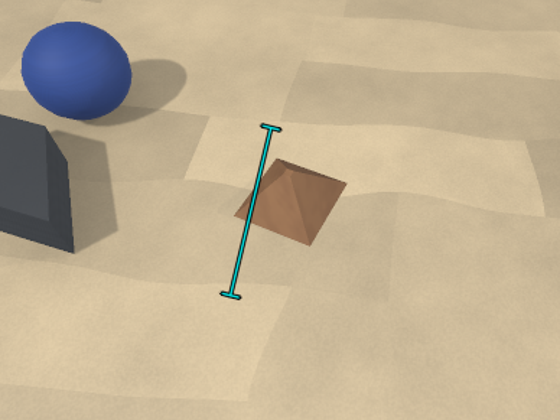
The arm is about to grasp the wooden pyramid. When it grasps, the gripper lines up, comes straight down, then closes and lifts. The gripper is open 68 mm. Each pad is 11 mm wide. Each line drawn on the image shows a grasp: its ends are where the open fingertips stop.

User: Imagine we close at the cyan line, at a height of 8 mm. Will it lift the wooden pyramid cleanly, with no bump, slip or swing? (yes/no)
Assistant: no
